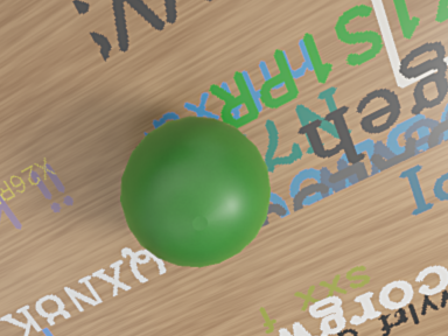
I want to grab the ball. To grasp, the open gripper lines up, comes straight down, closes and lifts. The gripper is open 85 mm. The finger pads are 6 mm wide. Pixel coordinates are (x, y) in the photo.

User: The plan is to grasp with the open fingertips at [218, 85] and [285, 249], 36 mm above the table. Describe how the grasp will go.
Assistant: It slips out as the fingers close.
